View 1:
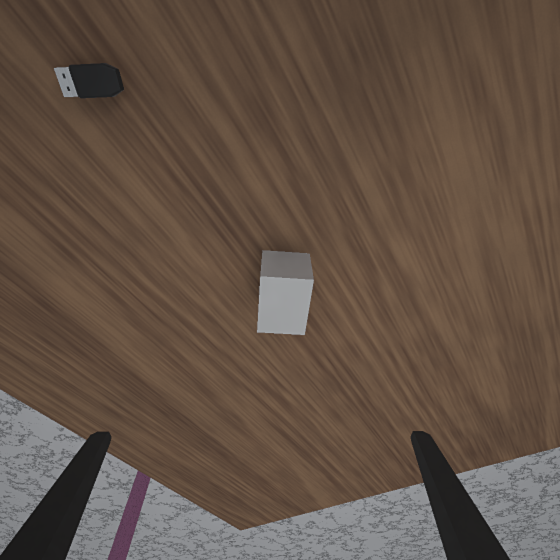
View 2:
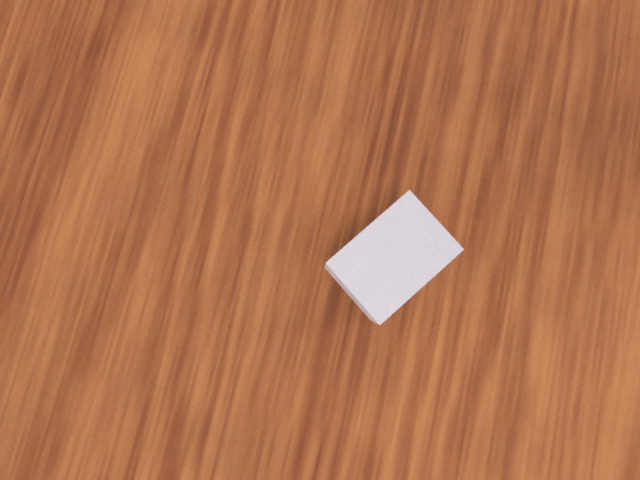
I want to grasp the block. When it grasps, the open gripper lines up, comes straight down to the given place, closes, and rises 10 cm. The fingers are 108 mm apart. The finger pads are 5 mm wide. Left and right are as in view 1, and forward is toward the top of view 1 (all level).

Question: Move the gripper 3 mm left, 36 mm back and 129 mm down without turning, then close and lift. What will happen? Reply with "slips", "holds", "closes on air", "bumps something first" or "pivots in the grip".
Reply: holds

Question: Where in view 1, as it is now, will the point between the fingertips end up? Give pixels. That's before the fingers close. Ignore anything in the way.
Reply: [266, 297]

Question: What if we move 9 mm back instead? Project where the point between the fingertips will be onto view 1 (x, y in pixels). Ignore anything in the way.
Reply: [262, 448]

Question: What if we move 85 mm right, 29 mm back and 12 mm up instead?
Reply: [486, 507]

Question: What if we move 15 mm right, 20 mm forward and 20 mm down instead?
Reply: [302, 352]

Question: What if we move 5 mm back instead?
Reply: [261, 442]

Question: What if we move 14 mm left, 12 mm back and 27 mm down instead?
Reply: [233, 392]

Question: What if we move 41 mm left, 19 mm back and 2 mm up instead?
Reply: [157, 466]

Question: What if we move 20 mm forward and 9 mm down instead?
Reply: [260, 377]

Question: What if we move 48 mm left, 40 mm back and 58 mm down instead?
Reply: [183, 377]
